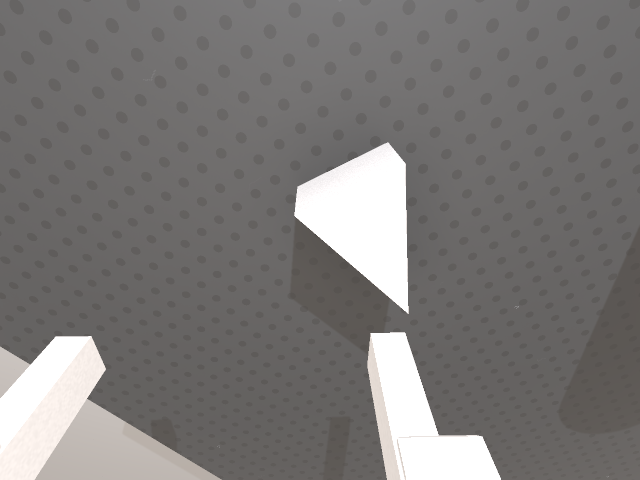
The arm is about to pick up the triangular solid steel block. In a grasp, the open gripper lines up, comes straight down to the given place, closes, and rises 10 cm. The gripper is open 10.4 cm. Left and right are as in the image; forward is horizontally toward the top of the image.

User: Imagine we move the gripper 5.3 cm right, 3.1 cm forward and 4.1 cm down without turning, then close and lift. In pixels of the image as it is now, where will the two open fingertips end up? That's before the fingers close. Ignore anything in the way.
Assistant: (247, 230) and (476, 229)

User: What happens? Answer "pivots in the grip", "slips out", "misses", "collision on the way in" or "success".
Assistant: success

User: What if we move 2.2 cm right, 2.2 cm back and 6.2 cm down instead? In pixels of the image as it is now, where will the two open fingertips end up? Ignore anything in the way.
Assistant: (209, 295) and (388, 293)

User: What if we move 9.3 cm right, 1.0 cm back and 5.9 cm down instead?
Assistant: (332, 280) and (516, 278)

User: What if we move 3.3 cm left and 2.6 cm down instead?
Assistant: (56, 308) and (288, 306)

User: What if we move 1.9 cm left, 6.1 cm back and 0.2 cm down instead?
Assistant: (102, 439) and (319, 436)

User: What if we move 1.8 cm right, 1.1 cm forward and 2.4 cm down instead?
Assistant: (164, 289) and (403, 287)

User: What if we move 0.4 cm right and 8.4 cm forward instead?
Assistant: (15, 126) and (406, 126)

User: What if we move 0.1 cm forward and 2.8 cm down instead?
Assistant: (132, 302) and (360, 300)
